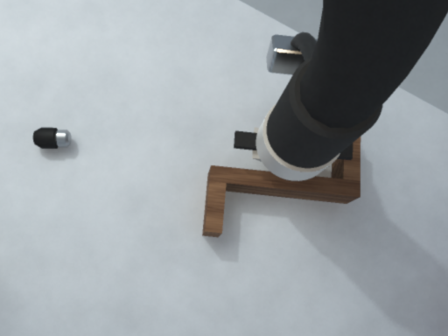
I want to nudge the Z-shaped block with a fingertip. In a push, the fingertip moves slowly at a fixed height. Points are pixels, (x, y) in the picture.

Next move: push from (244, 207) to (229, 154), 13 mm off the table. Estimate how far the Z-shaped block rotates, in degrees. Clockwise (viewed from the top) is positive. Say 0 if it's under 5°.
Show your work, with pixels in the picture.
In the picture, it goes mostly up.
The center of mass is at (280, 185).
The push's line passes left of the center of mass.
Pushing up, left of the center of mass, turns it clockwise.
Answer: 26
